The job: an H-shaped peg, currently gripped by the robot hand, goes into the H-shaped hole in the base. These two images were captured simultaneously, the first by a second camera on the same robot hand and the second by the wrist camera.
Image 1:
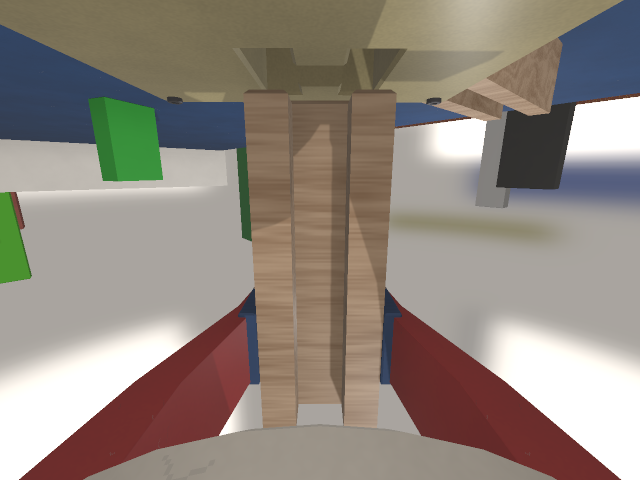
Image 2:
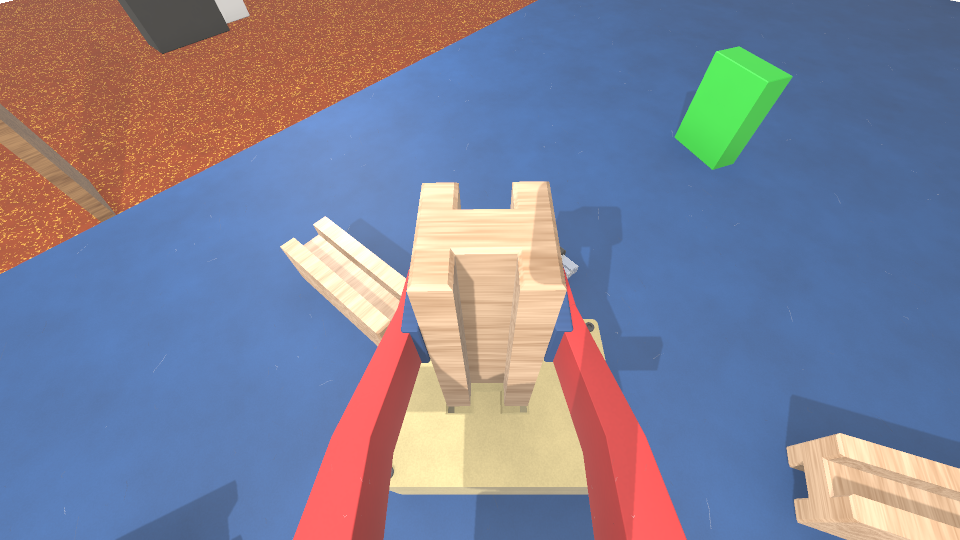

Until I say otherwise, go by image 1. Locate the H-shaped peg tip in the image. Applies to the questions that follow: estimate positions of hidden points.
(319, 106)

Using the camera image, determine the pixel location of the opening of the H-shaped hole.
(319, 77)

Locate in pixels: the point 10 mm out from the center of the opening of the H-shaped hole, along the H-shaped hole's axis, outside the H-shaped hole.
(319, 113)

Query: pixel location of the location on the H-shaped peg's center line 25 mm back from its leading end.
(319, 188)

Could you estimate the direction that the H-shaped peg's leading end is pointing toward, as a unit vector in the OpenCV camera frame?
[0.00, -0.97, -0.23]

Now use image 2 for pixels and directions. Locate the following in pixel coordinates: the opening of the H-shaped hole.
(487, 373)

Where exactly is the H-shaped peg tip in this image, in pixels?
(487, 367)

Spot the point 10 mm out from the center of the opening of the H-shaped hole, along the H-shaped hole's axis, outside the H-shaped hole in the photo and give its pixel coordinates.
(487, 366)

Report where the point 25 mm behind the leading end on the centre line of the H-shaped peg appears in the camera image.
(486, 347)

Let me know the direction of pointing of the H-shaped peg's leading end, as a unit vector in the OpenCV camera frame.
[0.02, 0.57, 0.82]

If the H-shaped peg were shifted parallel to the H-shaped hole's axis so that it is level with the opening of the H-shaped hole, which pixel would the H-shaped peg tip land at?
(487, 373)

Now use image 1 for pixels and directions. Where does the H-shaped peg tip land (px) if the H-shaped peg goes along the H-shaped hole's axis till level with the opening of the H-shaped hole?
(320, 77)

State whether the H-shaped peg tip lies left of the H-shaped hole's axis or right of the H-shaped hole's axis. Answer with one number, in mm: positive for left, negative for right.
0.0
